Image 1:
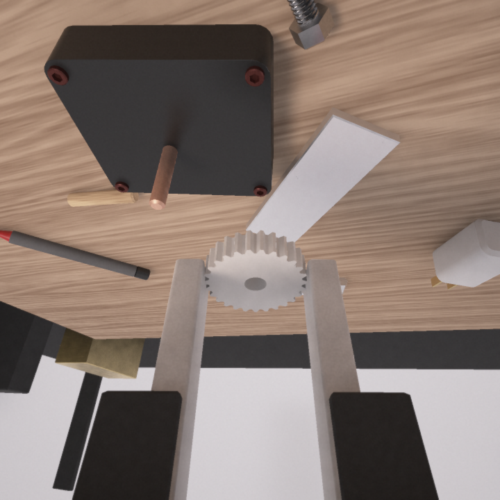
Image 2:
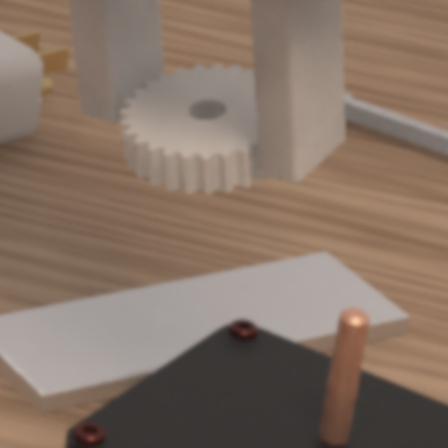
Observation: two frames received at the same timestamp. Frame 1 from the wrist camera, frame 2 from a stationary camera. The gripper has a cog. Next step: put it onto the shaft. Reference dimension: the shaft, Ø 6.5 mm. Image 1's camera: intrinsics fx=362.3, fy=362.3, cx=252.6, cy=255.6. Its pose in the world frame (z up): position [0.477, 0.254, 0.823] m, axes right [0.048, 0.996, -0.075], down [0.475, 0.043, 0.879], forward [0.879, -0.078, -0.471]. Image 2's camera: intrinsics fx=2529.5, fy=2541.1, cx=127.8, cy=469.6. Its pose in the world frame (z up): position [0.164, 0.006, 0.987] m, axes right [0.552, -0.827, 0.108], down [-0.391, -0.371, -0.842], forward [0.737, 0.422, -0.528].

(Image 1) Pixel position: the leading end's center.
(255, 265)
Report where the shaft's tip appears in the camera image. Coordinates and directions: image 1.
(156, 206)
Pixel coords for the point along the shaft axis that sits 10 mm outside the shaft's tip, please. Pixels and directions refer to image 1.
(151, 227)
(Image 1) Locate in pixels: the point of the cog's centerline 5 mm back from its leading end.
(255, 275)
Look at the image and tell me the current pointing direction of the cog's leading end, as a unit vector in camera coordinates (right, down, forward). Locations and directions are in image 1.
[0.01, -0.75, 0.66]
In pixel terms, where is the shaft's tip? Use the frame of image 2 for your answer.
(355, 312)
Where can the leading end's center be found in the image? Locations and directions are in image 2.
(209, 145)
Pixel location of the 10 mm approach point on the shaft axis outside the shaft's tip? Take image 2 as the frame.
(362, 270)
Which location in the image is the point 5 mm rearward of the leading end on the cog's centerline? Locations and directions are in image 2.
(208, 125)
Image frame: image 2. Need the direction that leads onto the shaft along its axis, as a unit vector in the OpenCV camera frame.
[-0.11, 0.84, 0.53]
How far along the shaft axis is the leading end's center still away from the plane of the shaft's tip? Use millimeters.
22.9 mm
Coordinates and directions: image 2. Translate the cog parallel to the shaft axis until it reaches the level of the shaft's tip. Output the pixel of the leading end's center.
(196, 241)
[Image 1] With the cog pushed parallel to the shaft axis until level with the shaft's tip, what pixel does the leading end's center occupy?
(259, 214)
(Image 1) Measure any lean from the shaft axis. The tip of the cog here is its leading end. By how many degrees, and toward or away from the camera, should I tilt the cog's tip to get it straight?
13 degrees, toward the camera.
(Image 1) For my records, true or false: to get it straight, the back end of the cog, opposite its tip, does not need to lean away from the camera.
False
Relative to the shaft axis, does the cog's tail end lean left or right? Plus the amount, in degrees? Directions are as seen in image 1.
Right, 1°
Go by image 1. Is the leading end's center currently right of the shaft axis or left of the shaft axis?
Right
